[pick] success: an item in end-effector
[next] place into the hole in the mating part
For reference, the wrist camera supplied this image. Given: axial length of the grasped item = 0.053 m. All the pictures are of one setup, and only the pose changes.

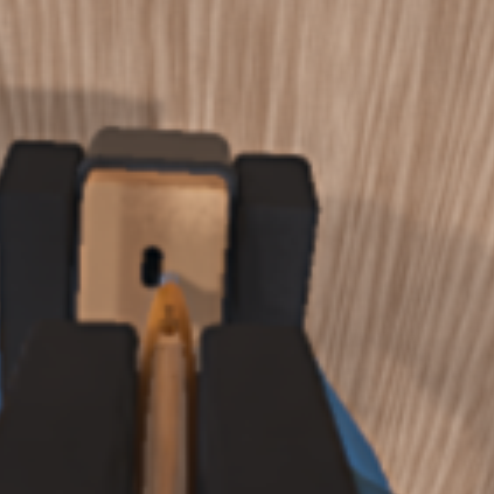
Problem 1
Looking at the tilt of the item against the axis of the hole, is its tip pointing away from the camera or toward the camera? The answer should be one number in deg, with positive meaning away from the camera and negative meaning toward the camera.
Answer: 0

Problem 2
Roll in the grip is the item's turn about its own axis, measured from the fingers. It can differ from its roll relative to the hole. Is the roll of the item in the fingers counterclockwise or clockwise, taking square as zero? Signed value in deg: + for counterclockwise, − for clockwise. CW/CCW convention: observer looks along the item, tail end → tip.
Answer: 0

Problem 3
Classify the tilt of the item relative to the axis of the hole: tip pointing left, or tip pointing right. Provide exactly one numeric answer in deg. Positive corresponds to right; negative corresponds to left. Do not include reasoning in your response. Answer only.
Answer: 0
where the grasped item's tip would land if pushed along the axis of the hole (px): (170, 288)

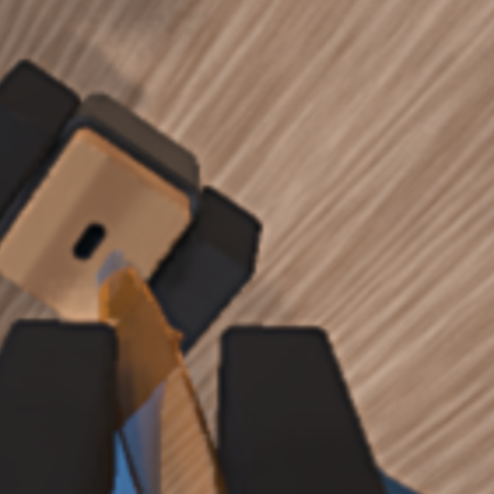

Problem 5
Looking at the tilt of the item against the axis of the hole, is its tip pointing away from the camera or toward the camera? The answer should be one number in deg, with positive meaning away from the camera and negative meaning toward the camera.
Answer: -3

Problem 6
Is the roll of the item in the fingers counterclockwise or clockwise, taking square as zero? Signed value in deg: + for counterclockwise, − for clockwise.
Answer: -32

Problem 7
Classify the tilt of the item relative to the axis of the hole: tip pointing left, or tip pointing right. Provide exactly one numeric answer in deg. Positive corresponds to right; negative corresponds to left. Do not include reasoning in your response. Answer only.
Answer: -11
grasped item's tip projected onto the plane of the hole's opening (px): (112, 259)

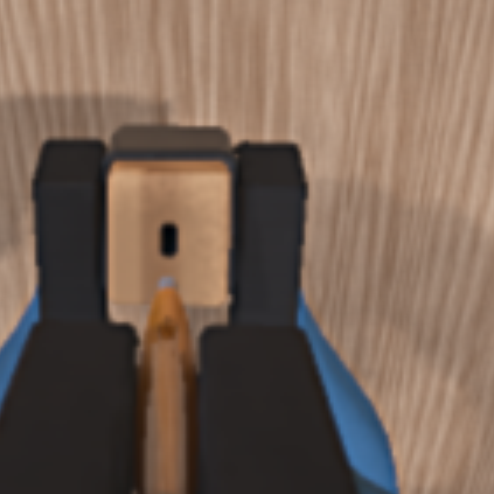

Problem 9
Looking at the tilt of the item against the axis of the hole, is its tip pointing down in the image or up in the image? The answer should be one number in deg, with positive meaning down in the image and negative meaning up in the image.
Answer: 1

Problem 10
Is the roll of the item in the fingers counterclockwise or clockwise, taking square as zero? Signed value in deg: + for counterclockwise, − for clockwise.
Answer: 0

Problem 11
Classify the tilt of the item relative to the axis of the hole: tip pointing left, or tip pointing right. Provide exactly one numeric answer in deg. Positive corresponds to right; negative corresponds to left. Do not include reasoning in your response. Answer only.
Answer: 0
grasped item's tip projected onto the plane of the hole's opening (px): (169, 240)

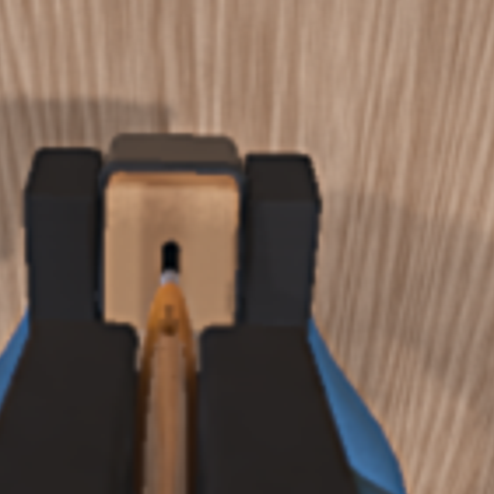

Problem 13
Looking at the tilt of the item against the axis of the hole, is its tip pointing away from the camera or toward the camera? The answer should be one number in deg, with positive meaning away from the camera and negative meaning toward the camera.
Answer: 0

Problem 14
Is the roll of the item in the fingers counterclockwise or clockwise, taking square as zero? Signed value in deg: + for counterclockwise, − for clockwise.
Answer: 0

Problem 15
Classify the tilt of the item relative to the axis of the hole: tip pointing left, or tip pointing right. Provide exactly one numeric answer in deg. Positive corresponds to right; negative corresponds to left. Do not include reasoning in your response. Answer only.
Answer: 0
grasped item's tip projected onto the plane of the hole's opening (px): (170, 260)

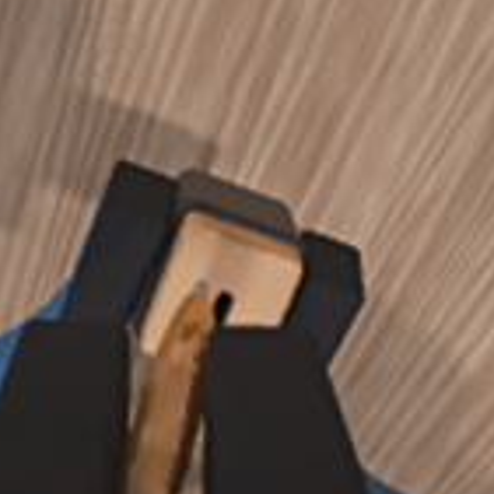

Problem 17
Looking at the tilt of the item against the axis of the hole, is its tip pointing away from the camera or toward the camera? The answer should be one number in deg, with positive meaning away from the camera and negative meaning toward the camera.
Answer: 2

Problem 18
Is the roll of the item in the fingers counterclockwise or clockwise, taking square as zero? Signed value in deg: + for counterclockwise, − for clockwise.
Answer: -23

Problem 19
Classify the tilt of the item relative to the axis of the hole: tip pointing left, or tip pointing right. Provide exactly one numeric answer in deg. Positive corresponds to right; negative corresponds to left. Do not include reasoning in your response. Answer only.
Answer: 4
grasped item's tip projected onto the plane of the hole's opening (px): (194, 254)

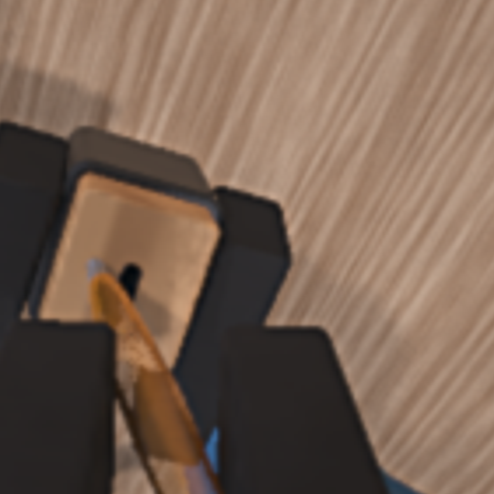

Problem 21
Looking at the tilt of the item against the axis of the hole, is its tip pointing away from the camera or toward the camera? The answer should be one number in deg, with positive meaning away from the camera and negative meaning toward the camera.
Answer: -3

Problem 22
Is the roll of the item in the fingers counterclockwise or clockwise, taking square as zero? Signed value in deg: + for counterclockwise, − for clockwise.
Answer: 14

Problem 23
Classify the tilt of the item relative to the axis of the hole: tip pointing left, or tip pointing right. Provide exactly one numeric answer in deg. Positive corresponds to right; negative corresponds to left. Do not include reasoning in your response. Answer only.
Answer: -6
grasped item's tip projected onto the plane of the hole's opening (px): (96, 274)

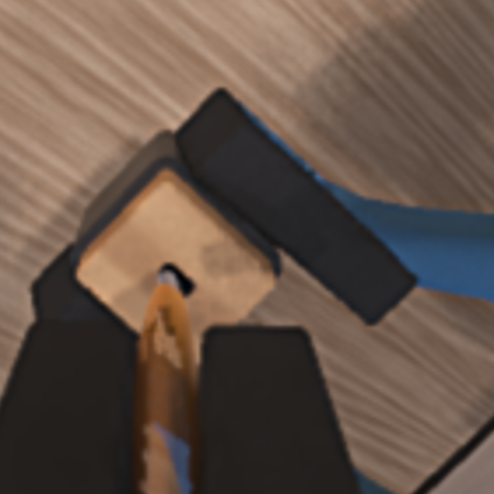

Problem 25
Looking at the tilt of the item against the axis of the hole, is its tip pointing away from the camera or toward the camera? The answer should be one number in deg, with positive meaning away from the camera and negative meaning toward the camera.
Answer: 0

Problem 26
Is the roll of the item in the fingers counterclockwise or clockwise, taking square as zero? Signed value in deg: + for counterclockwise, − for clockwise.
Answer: 19

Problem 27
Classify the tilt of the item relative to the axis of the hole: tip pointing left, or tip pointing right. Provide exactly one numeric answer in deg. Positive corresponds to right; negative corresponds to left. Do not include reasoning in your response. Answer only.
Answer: 0
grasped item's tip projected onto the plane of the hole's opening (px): (170, 273)

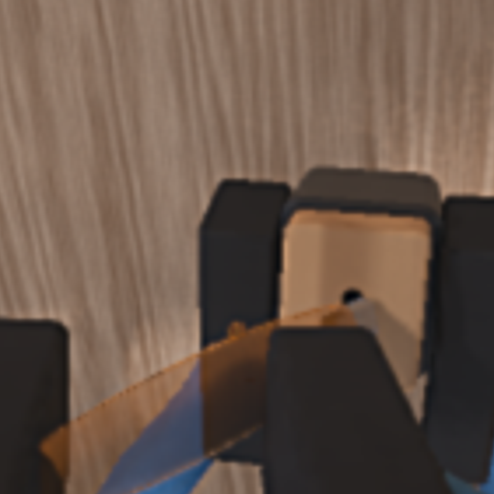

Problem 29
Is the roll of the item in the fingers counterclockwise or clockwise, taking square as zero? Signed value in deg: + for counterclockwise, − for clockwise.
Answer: 17

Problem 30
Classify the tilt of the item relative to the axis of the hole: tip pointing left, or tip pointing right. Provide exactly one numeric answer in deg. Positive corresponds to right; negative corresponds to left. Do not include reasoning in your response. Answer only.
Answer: 20
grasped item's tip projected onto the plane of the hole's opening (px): (369, 312)
